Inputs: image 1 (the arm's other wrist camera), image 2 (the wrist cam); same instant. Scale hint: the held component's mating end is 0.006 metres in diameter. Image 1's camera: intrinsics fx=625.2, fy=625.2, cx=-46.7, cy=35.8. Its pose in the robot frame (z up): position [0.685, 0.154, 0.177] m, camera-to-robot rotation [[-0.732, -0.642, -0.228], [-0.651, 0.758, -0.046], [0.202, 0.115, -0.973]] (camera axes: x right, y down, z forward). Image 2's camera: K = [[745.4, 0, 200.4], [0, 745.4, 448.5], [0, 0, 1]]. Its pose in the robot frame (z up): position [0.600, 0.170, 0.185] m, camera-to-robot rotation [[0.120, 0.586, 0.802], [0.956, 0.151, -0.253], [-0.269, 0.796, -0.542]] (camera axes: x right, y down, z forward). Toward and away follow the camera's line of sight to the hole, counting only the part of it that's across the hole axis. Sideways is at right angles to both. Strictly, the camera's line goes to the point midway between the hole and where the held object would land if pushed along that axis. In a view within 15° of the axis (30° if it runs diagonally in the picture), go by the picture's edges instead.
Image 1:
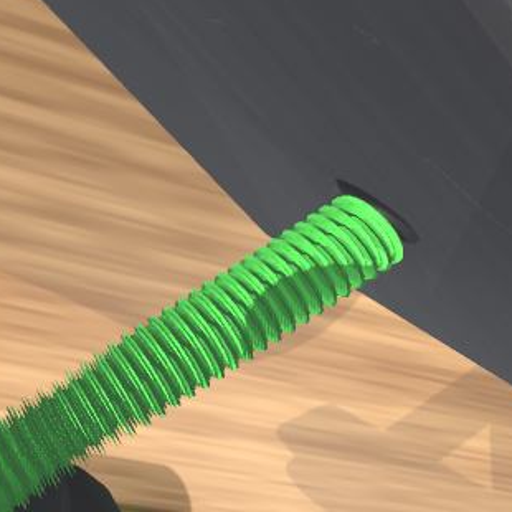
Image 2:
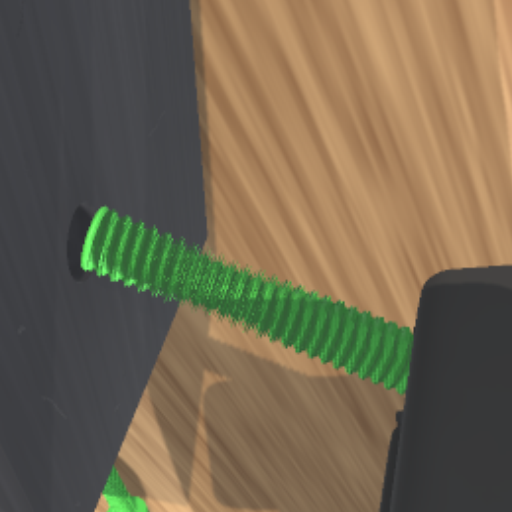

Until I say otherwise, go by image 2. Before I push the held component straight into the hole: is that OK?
No. Tilt the held component's tail end 14° up in the image and 12° toward the camera, pivoting on its tip. Move the held component 0.6 mm down in the image and 0.6 mm away from the camera. Then slide it straight in.
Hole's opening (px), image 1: [371, 210]
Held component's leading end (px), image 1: [370, 227]
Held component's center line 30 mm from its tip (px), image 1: [43, 438]
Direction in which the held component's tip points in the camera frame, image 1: [0.87, -0.47, 0.13]
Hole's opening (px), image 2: [83, 243]
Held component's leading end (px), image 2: [92, 237]
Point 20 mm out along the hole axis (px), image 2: [304, 272]
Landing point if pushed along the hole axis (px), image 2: [81, 235]
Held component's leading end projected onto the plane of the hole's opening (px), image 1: [378, 217]
